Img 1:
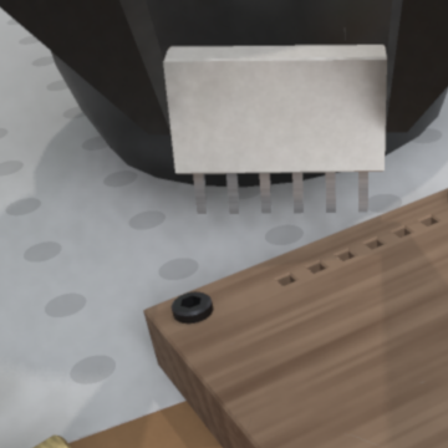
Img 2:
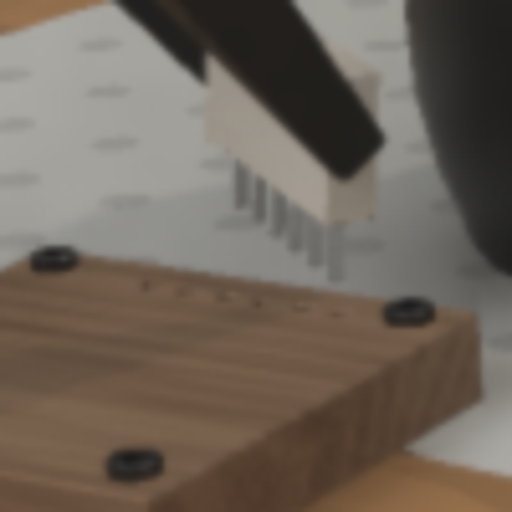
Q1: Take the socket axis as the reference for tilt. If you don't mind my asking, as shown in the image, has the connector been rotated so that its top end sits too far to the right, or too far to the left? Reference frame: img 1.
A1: Its top end sits 5° too far to the right.
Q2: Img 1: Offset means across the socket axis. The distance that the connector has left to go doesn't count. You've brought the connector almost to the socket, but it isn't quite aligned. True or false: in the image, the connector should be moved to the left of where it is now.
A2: False
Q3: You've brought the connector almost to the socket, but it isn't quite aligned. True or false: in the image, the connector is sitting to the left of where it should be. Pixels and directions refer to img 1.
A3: True
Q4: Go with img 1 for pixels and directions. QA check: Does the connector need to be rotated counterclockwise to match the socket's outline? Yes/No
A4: Yes
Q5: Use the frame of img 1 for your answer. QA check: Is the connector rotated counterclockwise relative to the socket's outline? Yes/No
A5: No
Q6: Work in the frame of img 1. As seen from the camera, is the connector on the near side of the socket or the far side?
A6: far
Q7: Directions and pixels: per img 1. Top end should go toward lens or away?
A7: toward
